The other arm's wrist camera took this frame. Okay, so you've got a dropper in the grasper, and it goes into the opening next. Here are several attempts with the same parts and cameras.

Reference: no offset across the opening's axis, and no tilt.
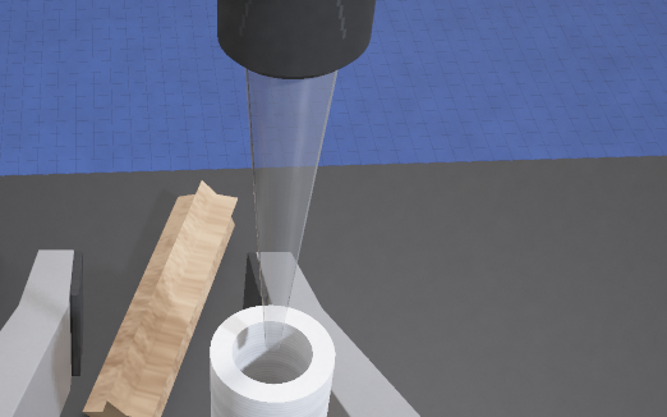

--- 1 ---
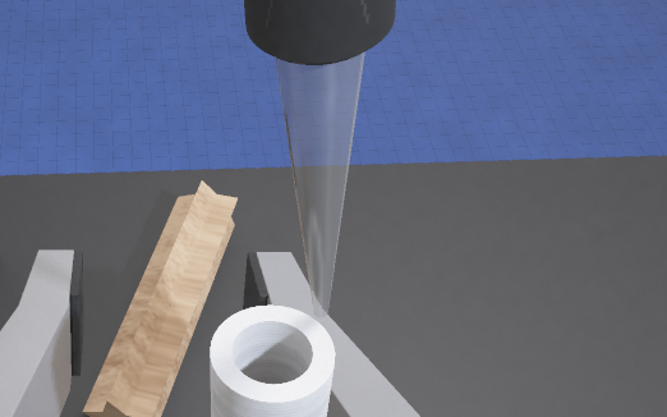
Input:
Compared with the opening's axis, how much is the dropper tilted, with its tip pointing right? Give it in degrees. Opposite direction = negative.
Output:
5
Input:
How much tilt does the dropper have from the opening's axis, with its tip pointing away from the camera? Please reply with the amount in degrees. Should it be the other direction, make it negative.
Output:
4
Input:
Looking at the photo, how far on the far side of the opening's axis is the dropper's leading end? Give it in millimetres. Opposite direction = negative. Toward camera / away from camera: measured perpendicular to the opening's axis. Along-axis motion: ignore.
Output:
7.5
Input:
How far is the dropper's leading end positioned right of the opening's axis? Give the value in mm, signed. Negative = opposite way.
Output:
6.2
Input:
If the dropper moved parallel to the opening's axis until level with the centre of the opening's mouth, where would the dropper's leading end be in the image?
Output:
(320, 315)
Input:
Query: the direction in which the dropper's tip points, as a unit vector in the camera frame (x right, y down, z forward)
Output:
[0.16, 0.63, 0.76]

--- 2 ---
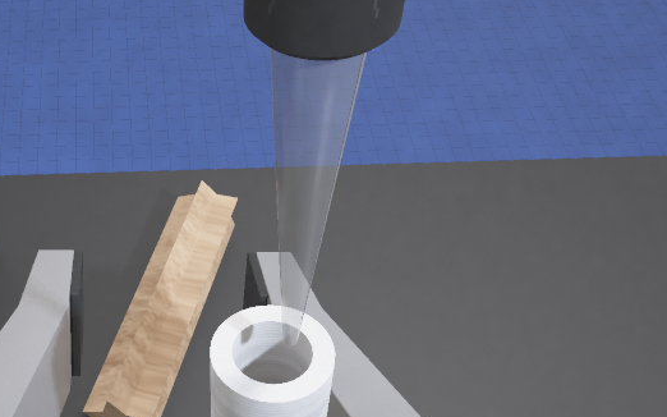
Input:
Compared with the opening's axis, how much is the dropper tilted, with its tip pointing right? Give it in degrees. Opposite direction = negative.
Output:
0
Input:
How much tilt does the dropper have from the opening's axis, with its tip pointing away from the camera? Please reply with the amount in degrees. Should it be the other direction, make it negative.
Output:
0
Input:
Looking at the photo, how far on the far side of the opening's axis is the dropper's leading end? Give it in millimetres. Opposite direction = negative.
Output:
-0.7
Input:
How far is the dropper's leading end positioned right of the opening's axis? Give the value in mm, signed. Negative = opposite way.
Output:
2.3
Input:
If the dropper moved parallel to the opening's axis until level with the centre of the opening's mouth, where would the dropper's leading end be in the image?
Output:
(288, 356)
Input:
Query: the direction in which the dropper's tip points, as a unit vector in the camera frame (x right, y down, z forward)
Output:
[0.07, 0.67, 0.74]

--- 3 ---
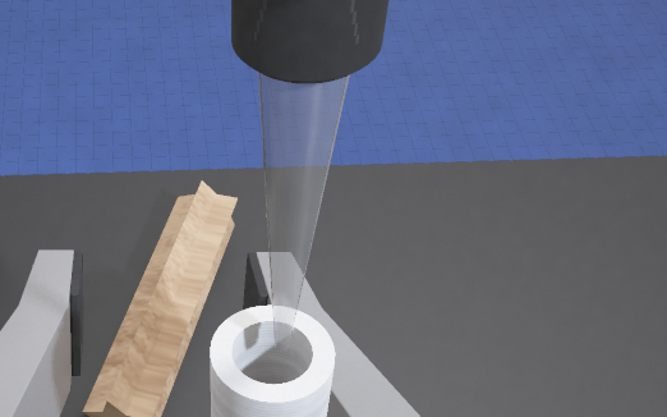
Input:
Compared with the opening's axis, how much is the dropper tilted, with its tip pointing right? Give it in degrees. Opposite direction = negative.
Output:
0
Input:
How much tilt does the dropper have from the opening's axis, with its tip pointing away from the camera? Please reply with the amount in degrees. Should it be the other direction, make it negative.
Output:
0
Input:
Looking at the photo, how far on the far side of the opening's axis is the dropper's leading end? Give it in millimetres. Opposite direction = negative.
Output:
1.1
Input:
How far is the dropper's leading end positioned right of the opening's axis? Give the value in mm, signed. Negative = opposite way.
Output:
1.3
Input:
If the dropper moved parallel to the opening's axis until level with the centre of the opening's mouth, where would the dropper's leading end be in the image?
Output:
(281, 346)
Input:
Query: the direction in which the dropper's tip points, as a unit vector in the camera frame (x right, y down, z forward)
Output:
[0.07, 0.67, 0.74]

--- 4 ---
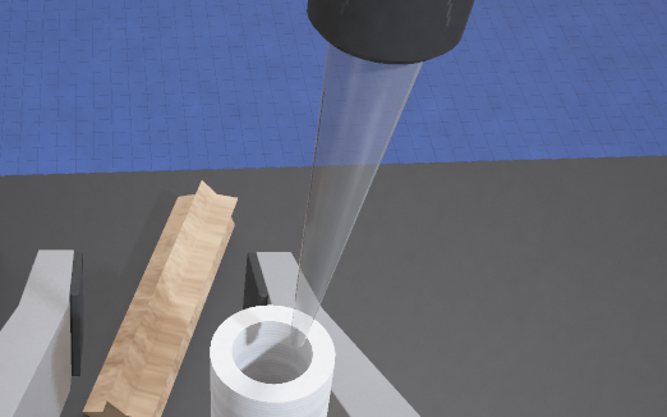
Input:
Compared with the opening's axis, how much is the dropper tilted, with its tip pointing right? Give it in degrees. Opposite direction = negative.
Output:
-6
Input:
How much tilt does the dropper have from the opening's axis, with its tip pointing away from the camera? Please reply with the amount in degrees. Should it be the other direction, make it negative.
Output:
-1
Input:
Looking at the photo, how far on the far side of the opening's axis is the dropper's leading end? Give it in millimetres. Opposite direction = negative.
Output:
-0.4
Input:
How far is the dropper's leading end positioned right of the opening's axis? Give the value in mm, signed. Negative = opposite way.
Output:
3.2
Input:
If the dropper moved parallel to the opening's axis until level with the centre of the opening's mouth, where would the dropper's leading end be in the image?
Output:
(295, 355)
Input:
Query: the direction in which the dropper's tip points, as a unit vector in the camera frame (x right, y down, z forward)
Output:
[-0.04, 0.67, 0.74]
